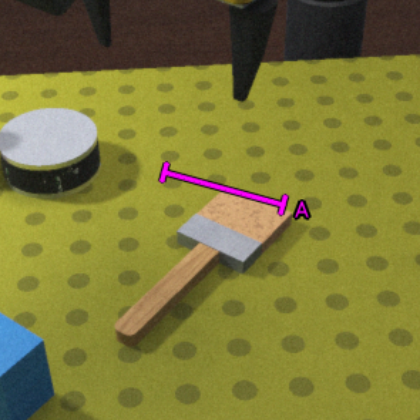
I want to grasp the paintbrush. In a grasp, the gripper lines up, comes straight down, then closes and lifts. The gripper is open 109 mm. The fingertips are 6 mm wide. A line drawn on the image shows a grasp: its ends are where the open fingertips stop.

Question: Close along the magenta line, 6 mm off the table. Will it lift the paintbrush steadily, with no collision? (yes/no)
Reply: no
